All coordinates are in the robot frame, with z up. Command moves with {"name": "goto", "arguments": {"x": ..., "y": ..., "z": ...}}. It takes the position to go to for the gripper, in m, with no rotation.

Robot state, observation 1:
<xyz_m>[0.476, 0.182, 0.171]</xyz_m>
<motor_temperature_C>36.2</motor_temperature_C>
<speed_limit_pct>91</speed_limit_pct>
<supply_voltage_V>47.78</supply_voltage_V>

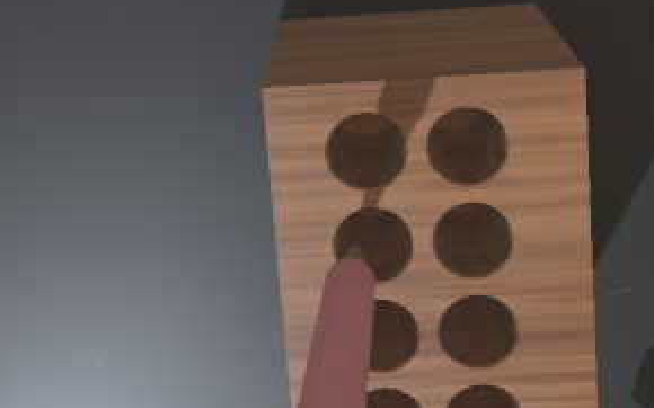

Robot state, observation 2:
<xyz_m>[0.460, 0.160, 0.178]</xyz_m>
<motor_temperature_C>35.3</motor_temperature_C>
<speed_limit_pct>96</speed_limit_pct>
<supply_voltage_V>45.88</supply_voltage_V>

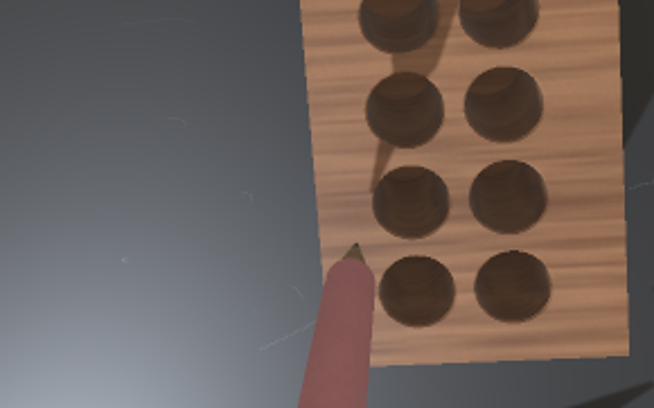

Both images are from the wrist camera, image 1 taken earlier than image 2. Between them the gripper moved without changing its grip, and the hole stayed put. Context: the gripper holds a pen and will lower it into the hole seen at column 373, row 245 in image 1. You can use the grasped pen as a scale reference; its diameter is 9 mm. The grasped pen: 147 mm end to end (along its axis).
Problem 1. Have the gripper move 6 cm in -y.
{"name": "goto", "arguments": {"x": 0.460, "y": 0.100, "z": 0.178}}
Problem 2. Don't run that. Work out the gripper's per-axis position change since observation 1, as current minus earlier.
[-0.016, -0.022, 0.007]
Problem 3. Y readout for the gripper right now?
0.160
